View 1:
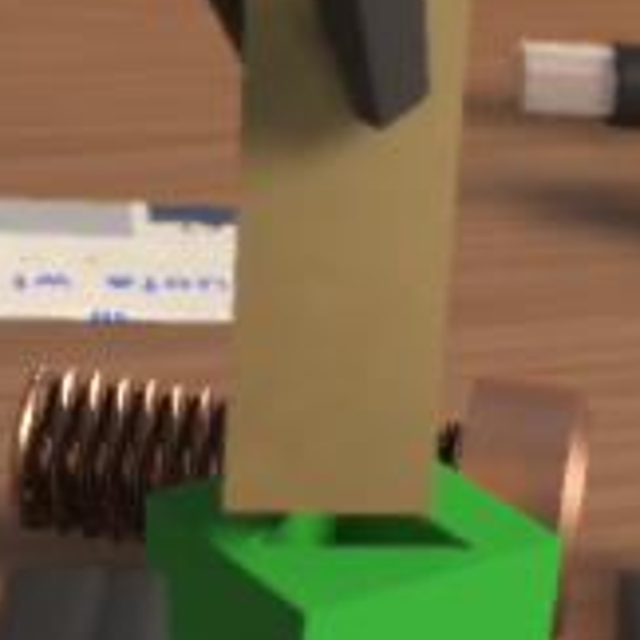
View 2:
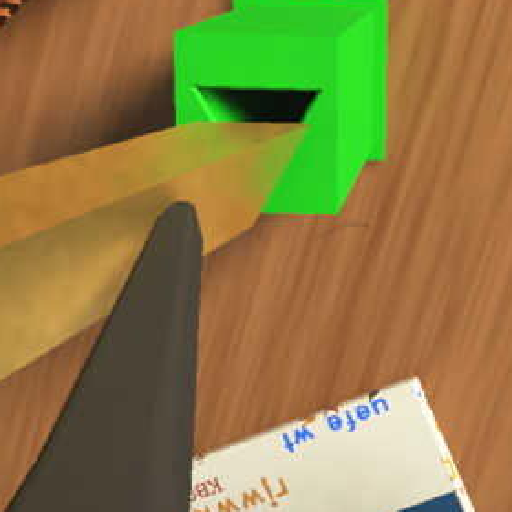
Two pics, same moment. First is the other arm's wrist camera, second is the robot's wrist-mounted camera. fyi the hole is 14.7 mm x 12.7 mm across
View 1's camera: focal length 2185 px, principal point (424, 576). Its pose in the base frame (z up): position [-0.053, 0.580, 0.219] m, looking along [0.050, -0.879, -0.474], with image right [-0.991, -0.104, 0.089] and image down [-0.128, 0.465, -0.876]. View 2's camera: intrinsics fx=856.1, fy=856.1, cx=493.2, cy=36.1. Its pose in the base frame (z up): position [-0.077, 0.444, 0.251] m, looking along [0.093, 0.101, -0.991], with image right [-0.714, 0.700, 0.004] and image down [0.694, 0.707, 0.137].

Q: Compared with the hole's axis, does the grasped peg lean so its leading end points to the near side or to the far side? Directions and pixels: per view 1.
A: Near side

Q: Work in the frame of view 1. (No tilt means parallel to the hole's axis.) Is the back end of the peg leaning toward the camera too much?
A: No

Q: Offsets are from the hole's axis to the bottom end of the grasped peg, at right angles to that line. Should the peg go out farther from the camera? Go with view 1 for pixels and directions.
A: Yes

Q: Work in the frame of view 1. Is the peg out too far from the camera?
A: No

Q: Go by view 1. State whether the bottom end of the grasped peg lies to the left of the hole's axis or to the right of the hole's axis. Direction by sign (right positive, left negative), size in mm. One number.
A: -2.5

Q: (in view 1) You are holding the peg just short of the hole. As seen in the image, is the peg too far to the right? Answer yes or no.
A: No
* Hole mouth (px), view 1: (354, 516)
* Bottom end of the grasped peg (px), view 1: (319, 495)
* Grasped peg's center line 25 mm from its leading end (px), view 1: (341, 130)
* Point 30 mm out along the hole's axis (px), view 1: (388, 101)
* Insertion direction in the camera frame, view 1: [-0.09, 0.88, 0.47]
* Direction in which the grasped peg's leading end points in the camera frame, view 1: [-0.07, 0.95, 0.31]
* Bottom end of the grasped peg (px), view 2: (252, 156)
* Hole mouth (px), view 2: (256, 124)
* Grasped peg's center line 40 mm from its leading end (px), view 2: (22, 254)
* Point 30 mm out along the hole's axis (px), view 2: (163, 207)
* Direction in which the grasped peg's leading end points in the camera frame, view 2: [0.14, -0.04, 0.99]
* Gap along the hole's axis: 2.5 mm
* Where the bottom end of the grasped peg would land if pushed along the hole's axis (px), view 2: (258, 151)
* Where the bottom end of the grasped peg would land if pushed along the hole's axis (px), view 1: (317, 527)
